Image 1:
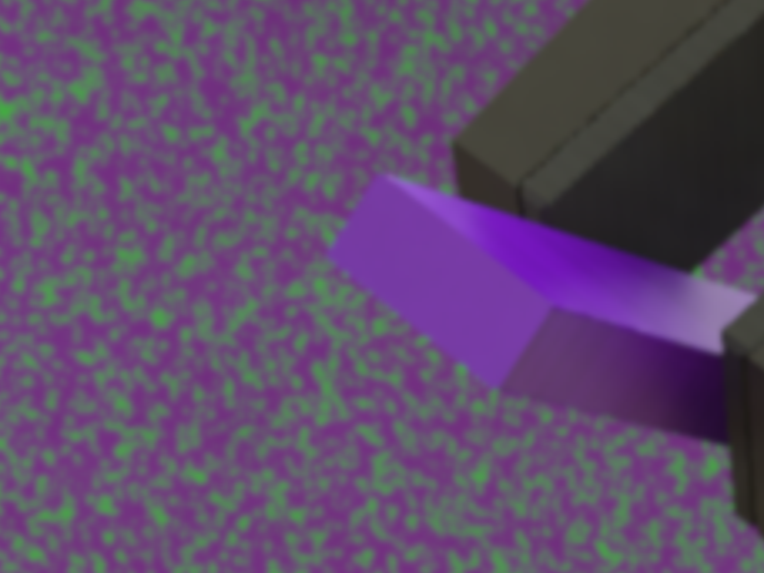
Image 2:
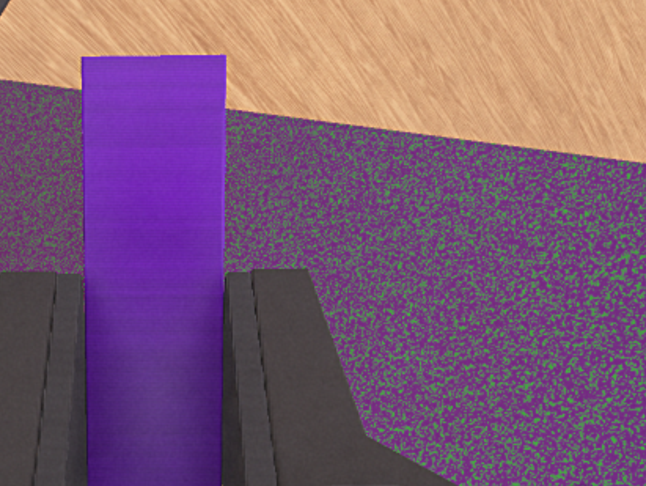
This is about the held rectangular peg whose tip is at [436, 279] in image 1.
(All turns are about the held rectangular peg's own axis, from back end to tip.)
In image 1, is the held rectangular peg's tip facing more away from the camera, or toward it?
Toward
